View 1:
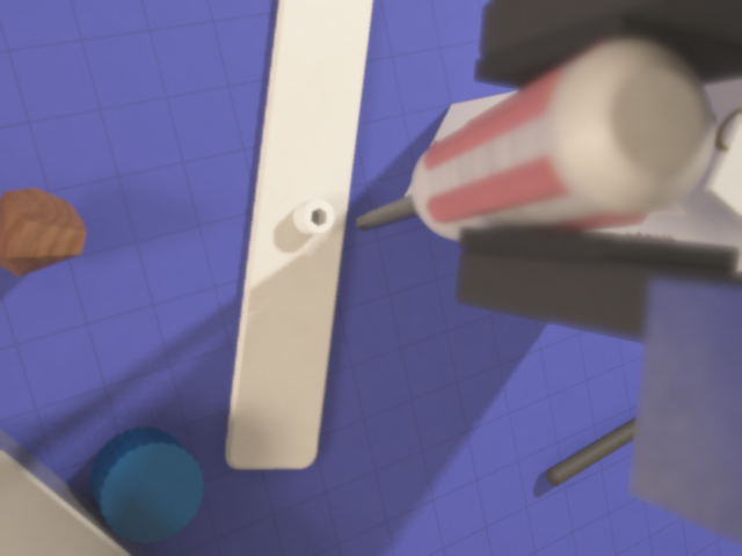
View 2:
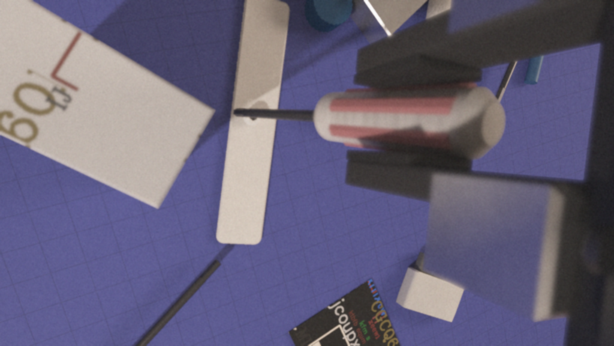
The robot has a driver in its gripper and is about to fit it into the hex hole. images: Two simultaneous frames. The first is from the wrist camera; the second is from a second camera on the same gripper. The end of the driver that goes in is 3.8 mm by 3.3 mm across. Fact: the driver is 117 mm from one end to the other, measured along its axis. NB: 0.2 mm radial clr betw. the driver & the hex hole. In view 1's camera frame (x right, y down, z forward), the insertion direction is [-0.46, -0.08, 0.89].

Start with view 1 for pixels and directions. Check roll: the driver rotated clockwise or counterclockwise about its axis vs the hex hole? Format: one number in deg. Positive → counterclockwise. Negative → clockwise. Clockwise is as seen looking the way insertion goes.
2
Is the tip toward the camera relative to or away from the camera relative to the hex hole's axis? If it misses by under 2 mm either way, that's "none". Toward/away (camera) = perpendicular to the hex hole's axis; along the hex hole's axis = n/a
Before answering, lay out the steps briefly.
View 1: tip at [363, 223], hex hole at [319, 217]
View 2: tip at [236, 112], hex hole at [253, 116]
Let g be the gap along the axis, d the offset away from view 1's camera, and s the offset downward in view 1
s ≈ 1.0 mm
In view 1 it looks 9.7 mm out along the axis: 0.4 g + 0.92 d - 0.01 s = 9.7
In view 2 it looks -6.4 mm out along the axis: 0.21 g - 0.91 d + 0.36 s = -6.4
Solving: g = 4.7 mm, d = 8.5 mm
Answer: Away
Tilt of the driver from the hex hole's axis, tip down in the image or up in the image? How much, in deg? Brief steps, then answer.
Tip at [363, 223]
50 mm back along its center line: [425, 201]
If it were straight, that would be at [501, 228]
The difference has a component of 24.3 px up in the image
At about 6.24 px/mm, that's 24.3 / 6.24 = 3.9 mm
Its tail end leans asin(3.9 / 50) = 4° that way, so its tip points down in the image
Answer: 4° down
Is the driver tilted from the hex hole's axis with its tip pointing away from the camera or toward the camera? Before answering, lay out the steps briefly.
If it were straight, the driver would be seen about 27° from end-on
It's seen about 12° from end-on
Its tail end leans 27 - 12 = 15° toward the camera, so its tip points away from the camera
Answer: Away
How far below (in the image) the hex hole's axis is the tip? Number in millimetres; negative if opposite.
1.0
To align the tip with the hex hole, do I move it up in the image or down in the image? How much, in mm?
1.0 mm up
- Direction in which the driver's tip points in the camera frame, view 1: [-0.20, 0.00, 0.98]
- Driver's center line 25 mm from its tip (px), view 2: [263, 113]
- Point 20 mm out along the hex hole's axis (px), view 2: [263, 113]
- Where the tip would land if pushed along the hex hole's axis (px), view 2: [235, 113]
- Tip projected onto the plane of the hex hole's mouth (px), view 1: [354, 222]
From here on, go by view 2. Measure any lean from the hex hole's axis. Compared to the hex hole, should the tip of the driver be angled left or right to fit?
Right.
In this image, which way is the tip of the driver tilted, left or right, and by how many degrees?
Left, 15 degrees
